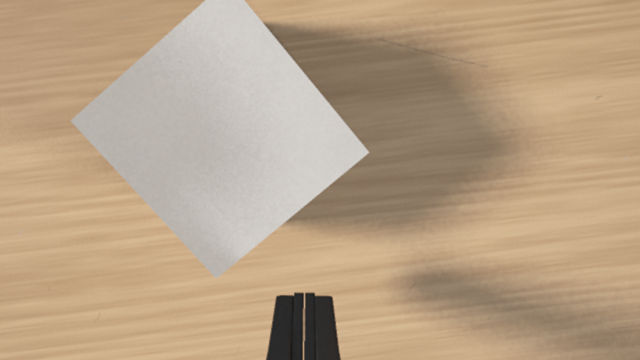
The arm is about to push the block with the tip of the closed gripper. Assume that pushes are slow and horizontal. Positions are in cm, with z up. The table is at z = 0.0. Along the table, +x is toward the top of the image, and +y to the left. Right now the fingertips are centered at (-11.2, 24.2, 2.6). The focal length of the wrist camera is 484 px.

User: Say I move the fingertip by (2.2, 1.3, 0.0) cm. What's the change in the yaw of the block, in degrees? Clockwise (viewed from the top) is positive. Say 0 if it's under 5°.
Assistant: 16

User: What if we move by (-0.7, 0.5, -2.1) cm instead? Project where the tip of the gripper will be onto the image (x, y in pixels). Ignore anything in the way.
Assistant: (282, 300)
